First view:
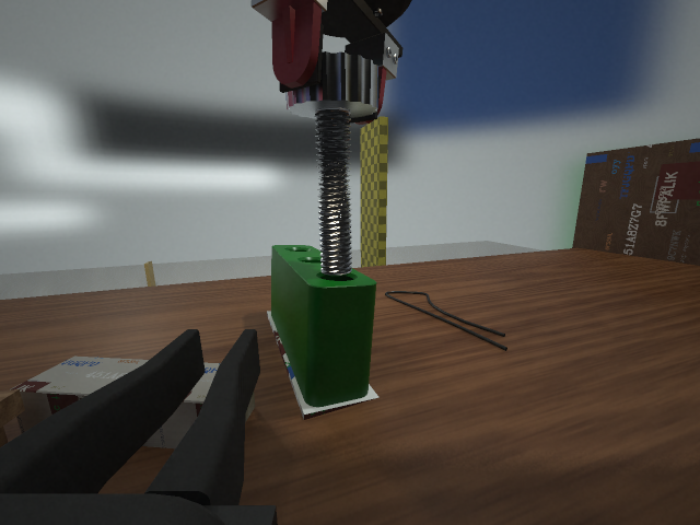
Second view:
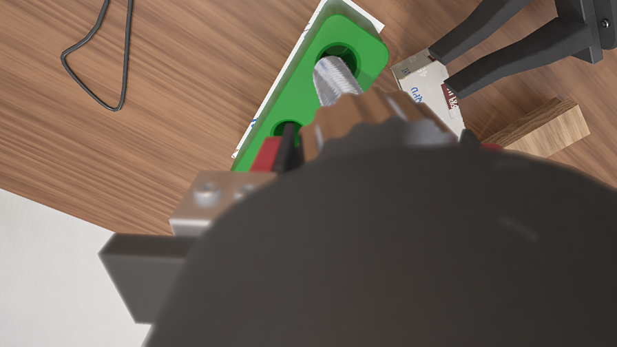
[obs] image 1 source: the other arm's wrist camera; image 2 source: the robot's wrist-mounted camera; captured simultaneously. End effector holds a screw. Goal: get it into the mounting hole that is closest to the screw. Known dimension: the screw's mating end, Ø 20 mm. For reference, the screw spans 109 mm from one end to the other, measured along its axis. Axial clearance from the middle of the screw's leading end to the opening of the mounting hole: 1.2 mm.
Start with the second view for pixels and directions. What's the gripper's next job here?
Swing the screw's tail end 7° to the left, pivoting on its tip. Shift the screw 4.2 mm to the right and 3.1 mm nearer to the camera. Then guide it straight in.
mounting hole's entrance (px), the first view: (336, 275)
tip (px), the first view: (336, 271)
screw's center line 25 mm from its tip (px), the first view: (335, 232)
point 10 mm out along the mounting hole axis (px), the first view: (337, 259)
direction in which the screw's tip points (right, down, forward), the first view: [0.01, 0.96, 0.29]
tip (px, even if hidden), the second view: (330, 73)
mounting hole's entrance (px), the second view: (337, 66)
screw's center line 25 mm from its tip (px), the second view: (337, 89)
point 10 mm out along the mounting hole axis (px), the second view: (338, 72)
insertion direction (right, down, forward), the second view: [0.04, -0.56, 0.83]
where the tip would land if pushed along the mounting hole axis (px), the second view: (330, 72)
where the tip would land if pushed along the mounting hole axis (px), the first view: (336, 273)
